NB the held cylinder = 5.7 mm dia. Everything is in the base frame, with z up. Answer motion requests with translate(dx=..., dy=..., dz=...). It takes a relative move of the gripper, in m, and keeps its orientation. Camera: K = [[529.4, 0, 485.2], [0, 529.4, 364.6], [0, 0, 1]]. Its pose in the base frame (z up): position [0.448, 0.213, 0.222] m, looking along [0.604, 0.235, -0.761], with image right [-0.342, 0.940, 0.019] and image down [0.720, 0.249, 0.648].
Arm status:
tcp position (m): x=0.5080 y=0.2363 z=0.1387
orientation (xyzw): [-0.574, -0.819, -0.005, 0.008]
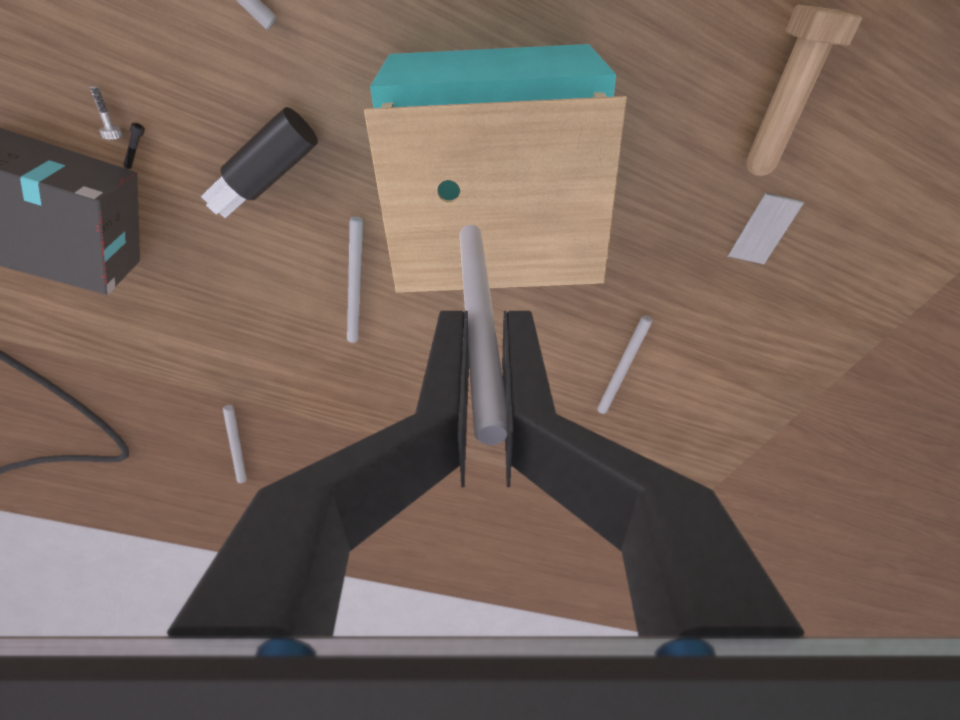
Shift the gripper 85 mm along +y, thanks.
translate(dx=0.0000, dy=0.0850, dz=0.0000)
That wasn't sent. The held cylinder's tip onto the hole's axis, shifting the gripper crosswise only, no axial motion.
translate(dx=0.0032, dy=-0.0058, dz=0.0000)
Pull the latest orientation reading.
[-0.574, -0.819, -0.005, 0.008]
